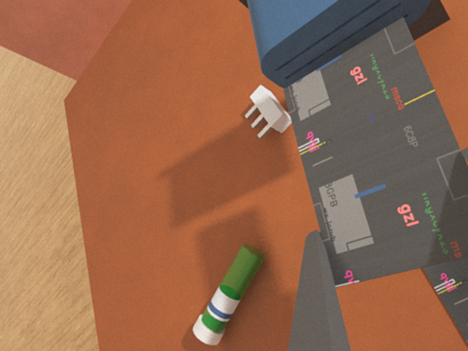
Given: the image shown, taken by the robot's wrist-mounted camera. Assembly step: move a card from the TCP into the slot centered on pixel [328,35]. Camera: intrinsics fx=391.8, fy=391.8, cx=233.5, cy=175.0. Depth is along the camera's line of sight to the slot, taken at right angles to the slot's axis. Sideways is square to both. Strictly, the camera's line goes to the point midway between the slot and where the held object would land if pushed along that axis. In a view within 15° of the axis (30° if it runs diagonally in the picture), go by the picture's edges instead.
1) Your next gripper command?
Swing the card's back end 6 deg to the near side, pivoting on its leading end. Move the card 1 mm left and 4 mm to the near side. Then guide it straight in.
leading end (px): (337, 57)
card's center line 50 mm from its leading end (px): (375, 169)
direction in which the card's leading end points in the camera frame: [-0.17, -0.91, 0.37]
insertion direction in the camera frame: [-0.12, -0.88, 0.46]
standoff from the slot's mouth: 9 mm
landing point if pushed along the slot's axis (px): (332, 40)
